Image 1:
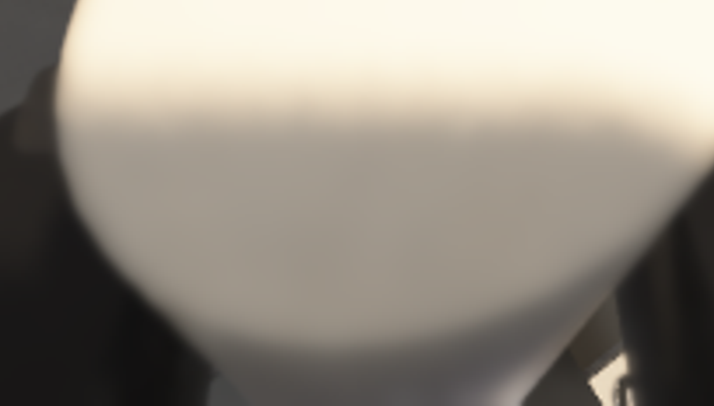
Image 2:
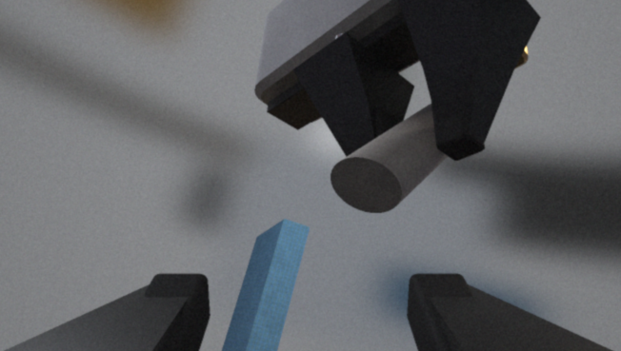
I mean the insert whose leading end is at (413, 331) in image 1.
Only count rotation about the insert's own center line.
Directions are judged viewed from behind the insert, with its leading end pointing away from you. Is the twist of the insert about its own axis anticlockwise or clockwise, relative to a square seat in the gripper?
Anticlockwise
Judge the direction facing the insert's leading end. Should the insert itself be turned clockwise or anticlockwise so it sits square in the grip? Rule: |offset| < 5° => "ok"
Anticlockwise
